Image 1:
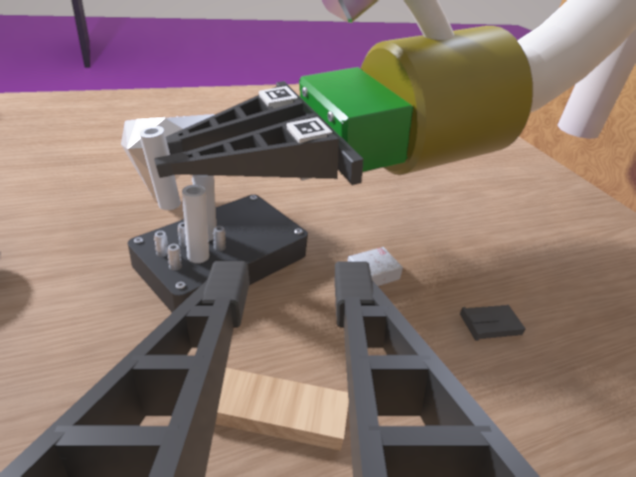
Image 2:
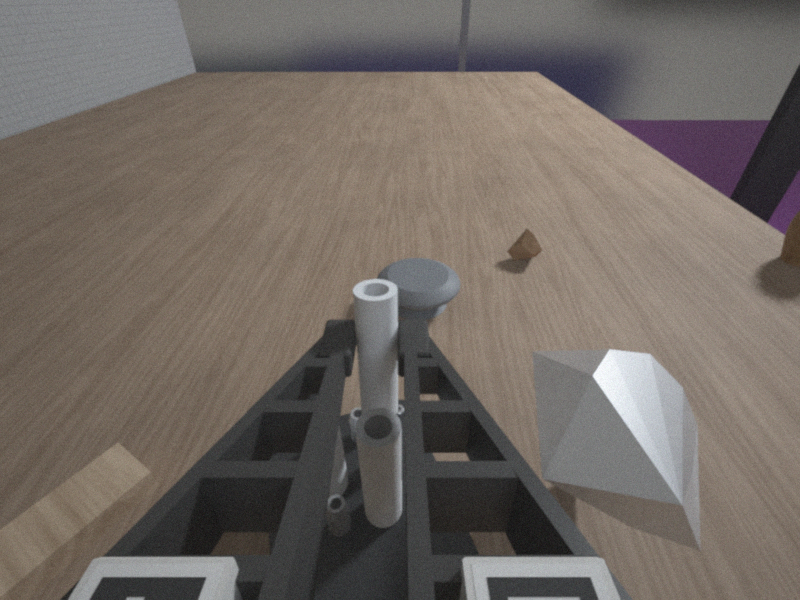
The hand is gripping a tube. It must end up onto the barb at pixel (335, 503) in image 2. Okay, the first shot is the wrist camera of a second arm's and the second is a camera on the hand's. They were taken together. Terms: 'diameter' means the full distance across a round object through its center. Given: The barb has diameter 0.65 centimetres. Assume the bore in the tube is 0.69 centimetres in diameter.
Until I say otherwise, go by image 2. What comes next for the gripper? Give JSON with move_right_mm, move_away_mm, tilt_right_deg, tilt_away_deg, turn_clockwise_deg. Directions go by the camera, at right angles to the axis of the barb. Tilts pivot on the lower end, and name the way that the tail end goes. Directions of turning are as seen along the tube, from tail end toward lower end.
{"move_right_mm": -15.8, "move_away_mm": -20.0, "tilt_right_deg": -2, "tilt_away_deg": -6, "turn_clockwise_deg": 0}
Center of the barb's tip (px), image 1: [219, 228]
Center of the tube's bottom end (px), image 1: [170, 204]
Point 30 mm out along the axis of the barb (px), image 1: [217, 180]
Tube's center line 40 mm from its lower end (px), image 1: [152, 134]
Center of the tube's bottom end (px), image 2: [379, 408]
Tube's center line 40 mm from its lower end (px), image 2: [375, 294]
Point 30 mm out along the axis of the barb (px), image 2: [322, 440]
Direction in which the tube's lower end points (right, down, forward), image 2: [0.00, 0.86, 0.51]
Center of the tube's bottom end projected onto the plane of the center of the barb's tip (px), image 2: [381, 432]
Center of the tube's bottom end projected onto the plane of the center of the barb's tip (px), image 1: [172, 223]
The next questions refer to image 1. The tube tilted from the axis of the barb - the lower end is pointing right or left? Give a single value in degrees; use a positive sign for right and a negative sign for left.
7
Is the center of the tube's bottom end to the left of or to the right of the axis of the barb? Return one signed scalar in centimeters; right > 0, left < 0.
-2.4
